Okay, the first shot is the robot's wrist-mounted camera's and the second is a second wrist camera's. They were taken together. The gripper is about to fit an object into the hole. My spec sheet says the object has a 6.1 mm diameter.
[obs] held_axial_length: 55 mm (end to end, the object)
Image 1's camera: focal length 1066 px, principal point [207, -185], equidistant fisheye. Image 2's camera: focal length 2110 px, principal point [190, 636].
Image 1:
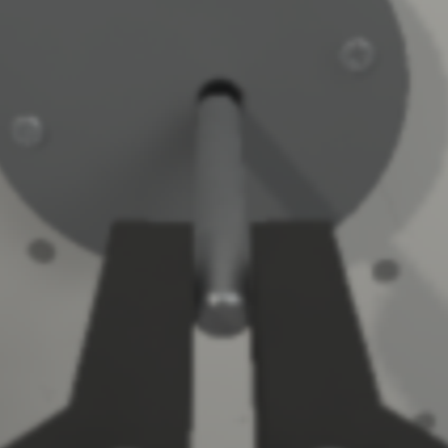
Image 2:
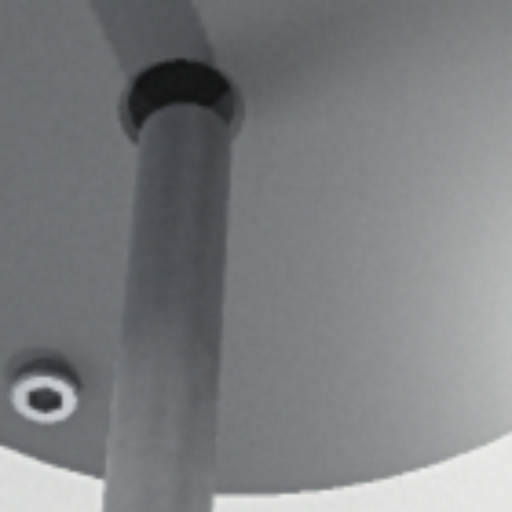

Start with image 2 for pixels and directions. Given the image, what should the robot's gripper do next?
It's lined up and straight, so slide it straight in.
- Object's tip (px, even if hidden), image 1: [218, 111]
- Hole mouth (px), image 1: [220, 102]
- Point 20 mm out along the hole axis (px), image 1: [217, 159]
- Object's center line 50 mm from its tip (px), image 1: [222, 293]
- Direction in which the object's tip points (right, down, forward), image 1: [0.00, -0.14, 0.99]
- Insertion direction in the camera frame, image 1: [0.03, -0.14, 0.99]
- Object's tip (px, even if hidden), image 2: [185, 137]
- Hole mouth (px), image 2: [181, 110]
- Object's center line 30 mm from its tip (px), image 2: [160, 466]
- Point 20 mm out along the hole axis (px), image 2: [175, 315]
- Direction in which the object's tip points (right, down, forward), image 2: [0.05, -0.76, 0.64]
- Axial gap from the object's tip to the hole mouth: 3.0 mm
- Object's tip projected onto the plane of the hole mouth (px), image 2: [186, 108]
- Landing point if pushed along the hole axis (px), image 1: [218, 104]
